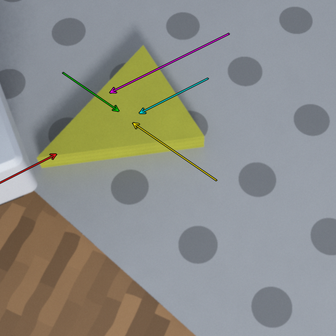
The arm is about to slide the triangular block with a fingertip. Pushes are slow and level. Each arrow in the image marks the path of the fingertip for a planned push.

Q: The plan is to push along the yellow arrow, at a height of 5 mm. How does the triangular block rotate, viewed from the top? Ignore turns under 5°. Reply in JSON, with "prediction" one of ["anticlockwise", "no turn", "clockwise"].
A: {"prediction": "anticlockwise"}
